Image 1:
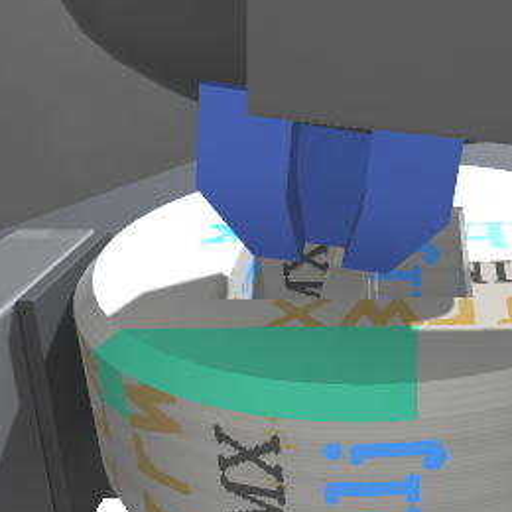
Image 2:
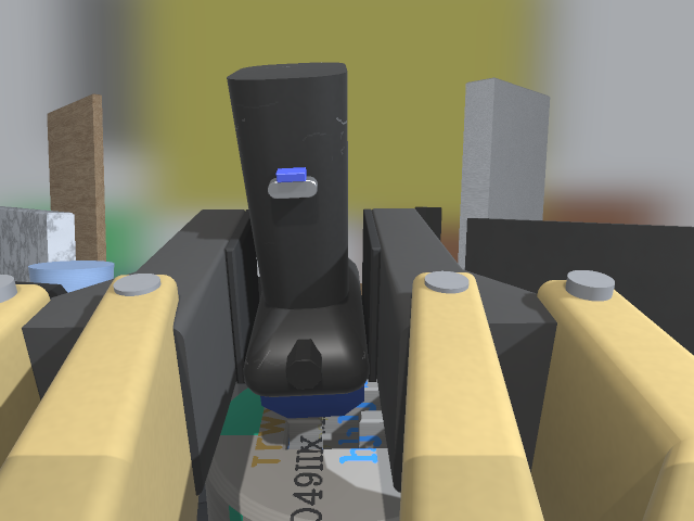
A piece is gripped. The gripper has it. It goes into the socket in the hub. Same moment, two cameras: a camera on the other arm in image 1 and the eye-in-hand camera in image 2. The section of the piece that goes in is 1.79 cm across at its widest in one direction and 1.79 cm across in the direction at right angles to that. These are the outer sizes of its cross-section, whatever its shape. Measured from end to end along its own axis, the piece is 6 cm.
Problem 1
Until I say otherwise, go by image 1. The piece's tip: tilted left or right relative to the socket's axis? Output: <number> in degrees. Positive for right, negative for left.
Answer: -8.9

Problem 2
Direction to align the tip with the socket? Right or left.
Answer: Right

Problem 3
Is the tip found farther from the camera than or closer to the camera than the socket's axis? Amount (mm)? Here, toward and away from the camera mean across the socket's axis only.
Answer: Closer, 4.4 mm

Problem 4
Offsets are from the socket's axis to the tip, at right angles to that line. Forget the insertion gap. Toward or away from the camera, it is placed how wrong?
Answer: Too much toward the camera

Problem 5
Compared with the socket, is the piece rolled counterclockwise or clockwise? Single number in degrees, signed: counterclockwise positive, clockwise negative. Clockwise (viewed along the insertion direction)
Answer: -0.1

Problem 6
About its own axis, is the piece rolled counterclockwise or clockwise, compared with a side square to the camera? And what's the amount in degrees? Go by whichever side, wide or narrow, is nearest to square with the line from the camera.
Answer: Clockwise, 2.9°

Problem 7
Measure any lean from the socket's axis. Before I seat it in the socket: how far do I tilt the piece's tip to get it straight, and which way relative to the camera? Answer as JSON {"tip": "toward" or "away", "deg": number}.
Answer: {"tip": "toward", "deg": 3.6}
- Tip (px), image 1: [327, 237]
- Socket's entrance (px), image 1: [350, 248]
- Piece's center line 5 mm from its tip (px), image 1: [333, 180]
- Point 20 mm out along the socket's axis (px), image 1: [338, 11]
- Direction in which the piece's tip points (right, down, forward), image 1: [-0.16, 0.87, 0.47]
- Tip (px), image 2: [316, 398]
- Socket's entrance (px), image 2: [340, 415]
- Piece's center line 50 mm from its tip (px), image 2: [295, 140]
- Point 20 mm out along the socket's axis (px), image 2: [340, 319]
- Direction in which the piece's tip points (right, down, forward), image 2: [0.04, 0.90, 0.43]
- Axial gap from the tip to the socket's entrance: 2.9 mm
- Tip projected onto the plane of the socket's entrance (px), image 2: [316, 411]
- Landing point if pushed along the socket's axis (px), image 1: [329, 269]

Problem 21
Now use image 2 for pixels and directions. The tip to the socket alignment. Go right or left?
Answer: Right

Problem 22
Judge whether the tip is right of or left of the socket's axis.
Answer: Left

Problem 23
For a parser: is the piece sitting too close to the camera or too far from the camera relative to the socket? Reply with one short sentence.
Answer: It is too far from the camera.

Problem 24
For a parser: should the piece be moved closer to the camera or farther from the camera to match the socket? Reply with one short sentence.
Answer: It should be moved closer to the camera.
